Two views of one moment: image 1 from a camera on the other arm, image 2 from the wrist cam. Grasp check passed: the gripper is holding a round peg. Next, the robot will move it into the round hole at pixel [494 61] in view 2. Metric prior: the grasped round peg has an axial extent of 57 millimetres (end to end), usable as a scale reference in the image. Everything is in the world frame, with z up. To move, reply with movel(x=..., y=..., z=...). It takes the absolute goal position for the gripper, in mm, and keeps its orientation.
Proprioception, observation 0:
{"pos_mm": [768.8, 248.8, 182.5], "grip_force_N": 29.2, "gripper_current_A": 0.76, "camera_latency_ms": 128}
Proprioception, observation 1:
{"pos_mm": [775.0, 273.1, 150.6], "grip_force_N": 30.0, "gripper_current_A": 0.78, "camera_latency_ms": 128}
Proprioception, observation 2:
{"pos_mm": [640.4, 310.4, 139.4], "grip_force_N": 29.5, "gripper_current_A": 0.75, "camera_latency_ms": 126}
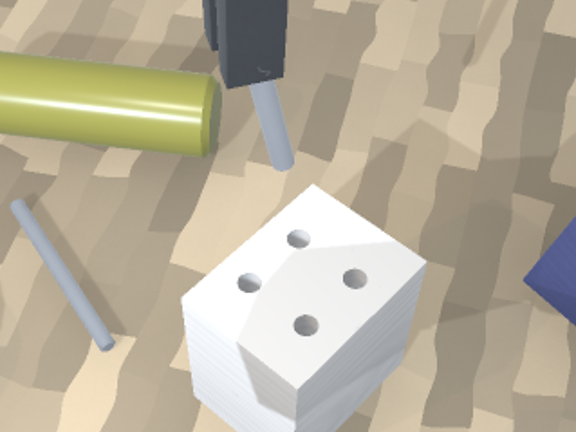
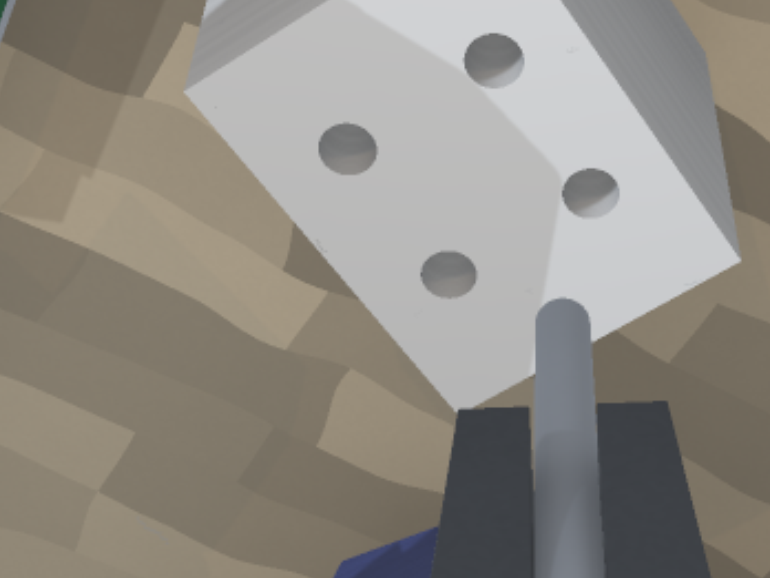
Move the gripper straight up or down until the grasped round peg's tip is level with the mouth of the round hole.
movel(x=640.4, y=310.4, z=110.5)
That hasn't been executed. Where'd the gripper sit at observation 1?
[775.0, 273.1, 150.6]
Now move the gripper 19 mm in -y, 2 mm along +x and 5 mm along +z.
movel(x=642.4, y=291.4, z=144.4)
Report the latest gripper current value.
0.75 A
